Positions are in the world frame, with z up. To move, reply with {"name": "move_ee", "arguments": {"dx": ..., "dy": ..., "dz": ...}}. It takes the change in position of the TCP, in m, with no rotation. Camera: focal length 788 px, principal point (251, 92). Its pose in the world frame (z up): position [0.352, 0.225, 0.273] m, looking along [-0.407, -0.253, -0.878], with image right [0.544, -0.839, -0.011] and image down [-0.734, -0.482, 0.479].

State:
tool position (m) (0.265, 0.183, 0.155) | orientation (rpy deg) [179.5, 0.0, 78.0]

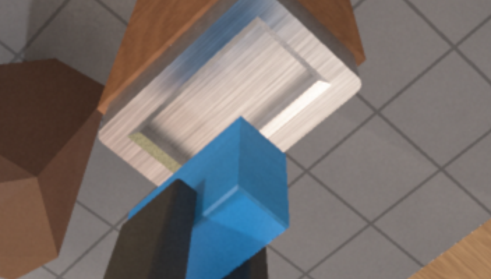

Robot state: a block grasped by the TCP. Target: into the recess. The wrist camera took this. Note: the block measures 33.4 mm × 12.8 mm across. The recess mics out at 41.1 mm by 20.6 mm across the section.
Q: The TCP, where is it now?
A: (0.265, 0.183, 0.155)
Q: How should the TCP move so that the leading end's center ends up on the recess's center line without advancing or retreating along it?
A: {"name": "move_ee", "arguments": {"dx": 0.002, "dy": -0.003, "dz": 0.000}}
